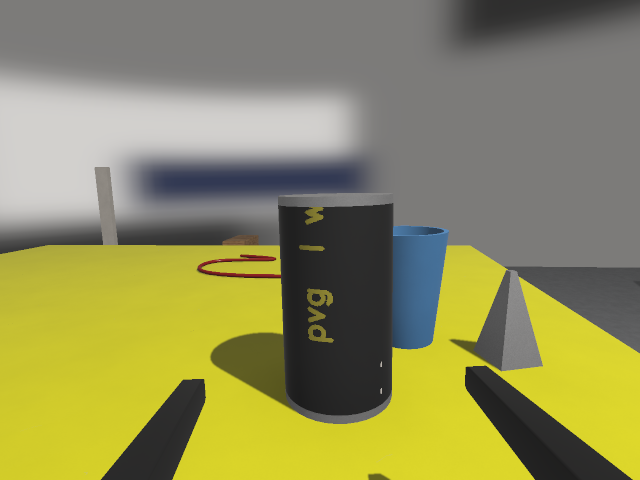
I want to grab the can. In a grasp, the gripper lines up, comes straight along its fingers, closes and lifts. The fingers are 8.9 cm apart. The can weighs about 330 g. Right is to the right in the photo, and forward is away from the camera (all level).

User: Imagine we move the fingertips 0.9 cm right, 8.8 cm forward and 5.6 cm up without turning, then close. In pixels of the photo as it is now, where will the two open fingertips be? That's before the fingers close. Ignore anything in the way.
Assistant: (264, 206) and (423, 202)

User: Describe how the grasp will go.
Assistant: It's held firmly, and lifts cleanly.

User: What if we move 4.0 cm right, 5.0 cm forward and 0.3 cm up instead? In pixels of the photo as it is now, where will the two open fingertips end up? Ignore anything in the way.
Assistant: (323, 321) and (508, 314)

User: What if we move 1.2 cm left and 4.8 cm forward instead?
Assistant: (210, 332) and (399, 324)

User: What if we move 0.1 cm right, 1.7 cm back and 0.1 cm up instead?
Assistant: (190, 419) and (491, 404)

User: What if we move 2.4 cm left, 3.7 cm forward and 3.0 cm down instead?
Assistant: (181, 405) and (378, 396)

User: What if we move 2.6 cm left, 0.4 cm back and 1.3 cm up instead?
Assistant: (117, 360) and (392, 348)

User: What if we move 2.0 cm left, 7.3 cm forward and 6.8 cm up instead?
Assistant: (201, 185) and (376, 181)

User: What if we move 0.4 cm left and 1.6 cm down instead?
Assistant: (196, 433) and (452, 420)

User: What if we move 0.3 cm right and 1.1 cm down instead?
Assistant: (216, 419) and (472, 406)
